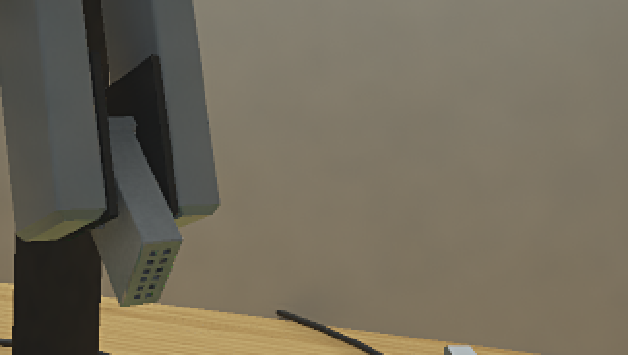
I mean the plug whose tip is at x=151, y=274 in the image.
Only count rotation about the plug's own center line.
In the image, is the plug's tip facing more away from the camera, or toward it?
Toward
